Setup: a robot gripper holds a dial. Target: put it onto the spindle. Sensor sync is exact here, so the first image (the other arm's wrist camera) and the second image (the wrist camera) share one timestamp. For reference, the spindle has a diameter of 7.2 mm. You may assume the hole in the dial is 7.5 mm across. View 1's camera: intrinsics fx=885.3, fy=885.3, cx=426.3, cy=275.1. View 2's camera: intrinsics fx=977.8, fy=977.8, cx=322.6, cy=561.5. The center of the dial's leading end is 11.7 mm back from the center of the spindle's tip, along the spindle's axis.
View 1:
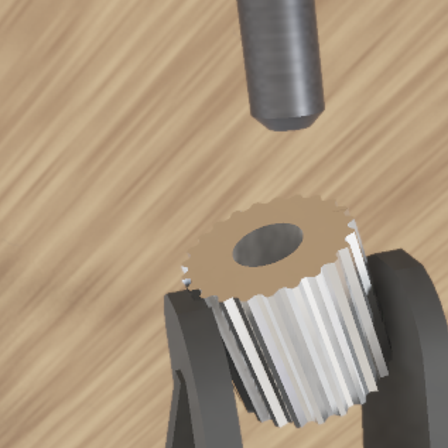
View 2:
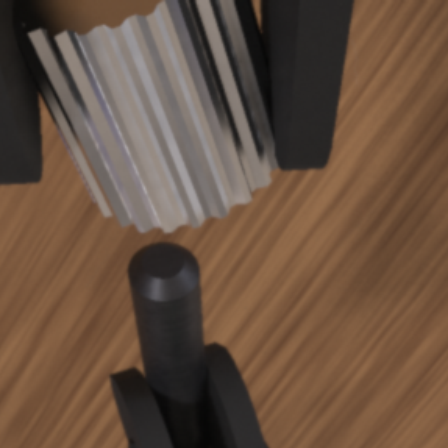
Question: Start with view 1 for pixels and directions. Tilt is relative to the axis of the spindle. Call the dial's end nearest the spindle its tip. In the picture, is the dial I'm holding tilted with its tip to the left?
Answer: Yes

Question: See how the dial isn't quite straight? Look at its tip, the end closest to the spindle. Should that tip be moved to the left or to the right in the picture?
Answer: Right

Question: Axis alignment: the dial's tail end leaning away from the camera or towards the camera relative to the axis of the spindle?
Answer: Away

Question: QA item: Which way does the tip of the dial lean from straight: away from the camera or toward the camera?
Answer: The tip leans 15° toward the camera.
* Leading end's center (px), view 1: (267, 244)
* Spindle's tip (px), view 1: (289, 127)
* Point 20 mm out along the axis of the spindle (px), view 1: (310, 317)
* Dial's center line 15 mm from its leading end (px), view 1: (309, 351)
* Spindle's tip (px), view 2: (162, 261)
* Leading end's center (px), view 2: (188, 160)
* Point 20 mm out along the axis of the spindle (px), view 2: (144, 99)
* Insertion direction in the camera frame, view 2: [-0.08, 0.36, 0.93]
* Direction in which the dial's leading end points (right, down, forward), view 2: [0.21, 0.50, 0.84]
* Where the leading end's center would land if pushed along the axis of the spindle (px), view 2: (194, 247)
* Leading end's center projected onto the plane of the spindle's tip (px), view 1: (253, 129)

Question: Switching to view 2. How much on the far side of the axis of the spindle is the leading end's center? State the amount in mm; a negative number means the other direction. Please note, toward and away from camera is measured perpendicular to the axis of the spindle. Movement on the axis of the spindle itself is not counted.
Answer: +1

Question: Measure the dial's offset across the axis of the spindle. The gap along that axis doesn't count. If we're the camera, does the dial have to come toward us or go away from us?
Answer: toward us

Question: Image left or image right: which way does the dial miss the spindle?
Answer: Image right

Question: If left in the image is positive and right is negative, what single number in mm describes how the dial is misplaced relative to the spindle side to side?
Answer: -3 mm
